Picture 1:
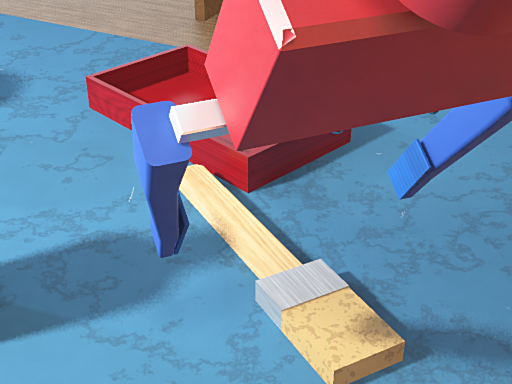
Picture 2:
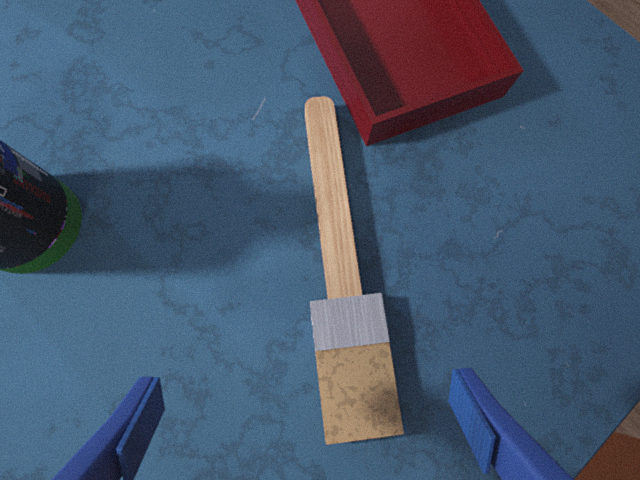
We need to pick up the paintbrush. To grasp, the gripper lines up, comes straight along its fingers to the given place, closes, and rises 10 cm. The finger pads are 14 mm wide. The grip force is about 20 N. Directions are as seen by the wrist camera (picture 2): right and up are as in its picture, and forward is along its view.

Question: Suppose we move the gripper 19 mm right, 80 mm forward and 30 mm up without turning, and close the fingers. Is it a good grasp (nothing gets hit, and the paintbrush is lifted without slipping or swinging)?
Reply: Yes.

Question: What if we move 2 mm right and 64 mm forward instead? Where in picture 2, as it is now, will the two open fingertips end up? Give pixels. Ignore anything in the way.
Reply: (216, 345) and (414, 340)

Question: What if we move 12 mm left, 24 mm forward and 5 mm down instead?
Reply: (156, 383) and (403, 377)

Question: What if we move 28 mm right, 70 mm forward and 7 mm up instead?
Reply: (269, 329) and (460, 324)

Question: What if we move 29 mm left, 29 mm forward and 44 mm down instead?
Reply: (121, 470) and (361, 462)

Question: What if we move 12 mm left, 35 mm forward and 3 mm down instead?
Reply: (167, 370) and (398, 364)

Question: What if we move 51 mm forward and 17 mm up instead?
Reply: (204, 316) and (416, 312)

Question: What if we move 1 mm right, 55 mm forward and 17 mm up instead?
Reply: (208, 314) and (416, 310)
